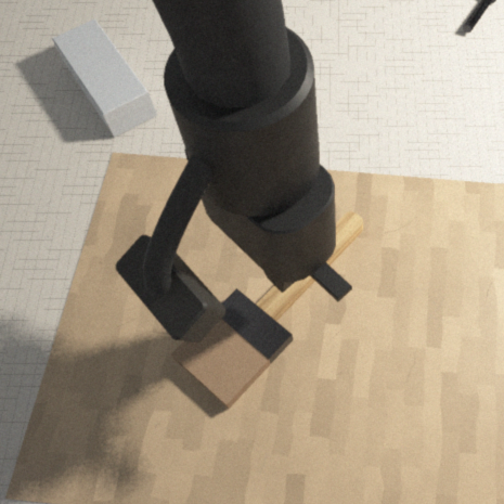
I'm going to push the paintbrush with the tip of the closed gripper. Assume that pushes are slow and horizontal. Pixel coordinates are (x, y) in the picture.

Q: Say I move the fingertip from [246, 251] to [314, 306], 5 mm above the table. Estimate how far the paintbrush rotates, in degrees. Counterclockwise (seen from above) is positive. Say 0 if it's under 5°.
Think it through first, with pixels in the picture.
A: In the picture, it goes mostly right.
The center of mass is at [263, 316].
The push's line passes above the center of mass.
Pushing right, above the center of mass, turns it clockwise.
Answer: -30
